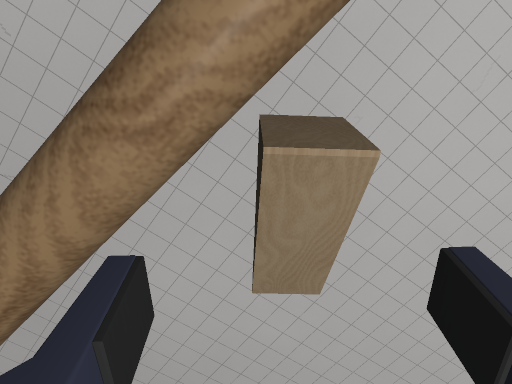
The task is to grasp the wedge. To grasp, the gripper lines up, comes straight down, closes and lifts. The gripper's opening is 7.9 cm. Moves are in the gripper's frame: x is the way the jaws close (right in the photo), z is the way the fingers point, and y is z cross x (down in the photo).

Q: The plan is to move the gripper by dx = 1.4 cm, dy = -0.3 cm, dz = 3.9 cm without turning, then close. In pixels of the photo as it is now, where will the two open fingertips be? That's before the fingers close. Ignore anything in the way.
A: (213, 212) and (421, 207)

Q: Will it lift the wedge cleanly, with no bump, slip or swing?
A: Yes

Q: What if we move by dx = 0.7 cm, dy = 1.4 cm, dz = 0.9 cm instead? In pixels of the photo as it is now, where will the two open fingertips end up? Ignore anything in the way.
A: (185, 302) and (431, 296)

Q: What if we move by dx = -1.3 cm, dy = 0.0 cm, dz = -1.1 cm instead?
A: (85, 316) and (399, 308)

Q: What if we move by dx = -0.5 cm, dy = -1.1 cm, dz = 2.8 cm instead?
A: (153, 207) and (386, 201)

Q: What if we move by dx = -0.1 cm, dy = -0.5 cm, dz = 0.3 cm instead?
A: (145, 263) and (424, 255)
